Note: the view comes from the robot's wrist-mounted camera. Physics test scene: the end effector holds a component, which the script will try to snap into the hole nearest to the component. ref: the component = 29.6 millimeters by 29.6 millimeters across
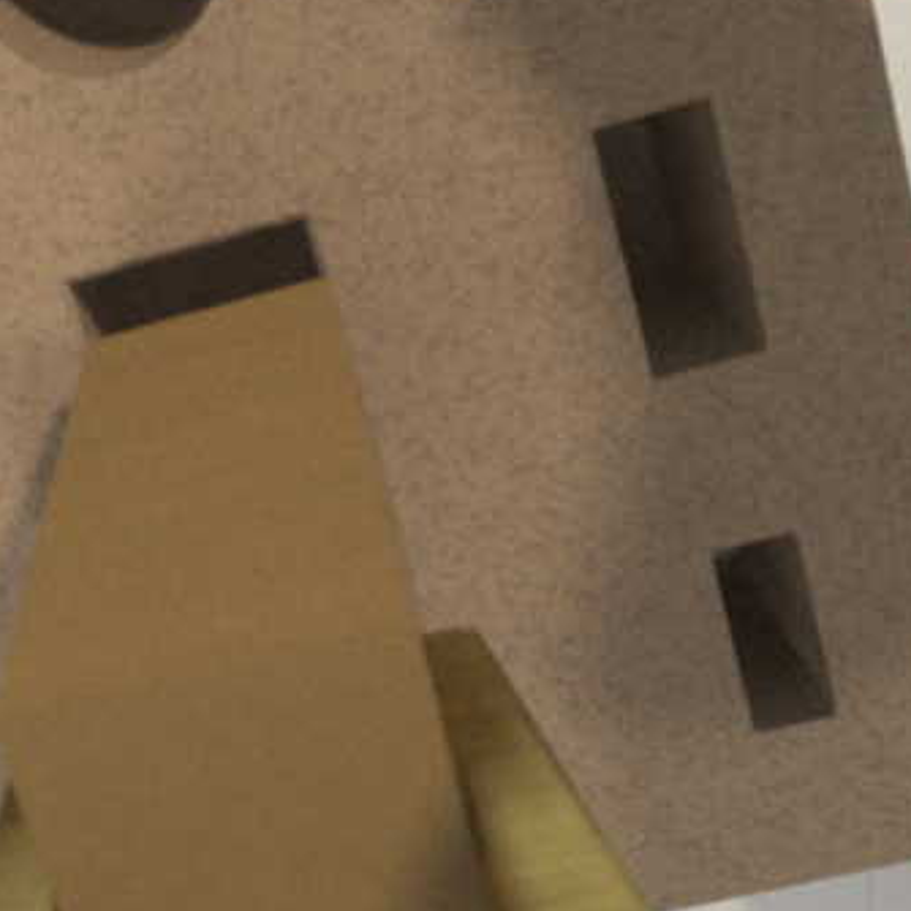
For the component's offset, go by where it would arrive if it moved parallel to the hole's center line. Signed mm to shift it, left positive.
2.8 mm
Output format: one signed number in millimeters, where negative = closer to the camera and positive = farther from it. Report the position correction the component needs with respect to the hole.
-3.3
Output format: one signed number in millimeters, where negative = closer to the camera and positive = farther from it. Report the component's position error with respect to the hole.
3.3
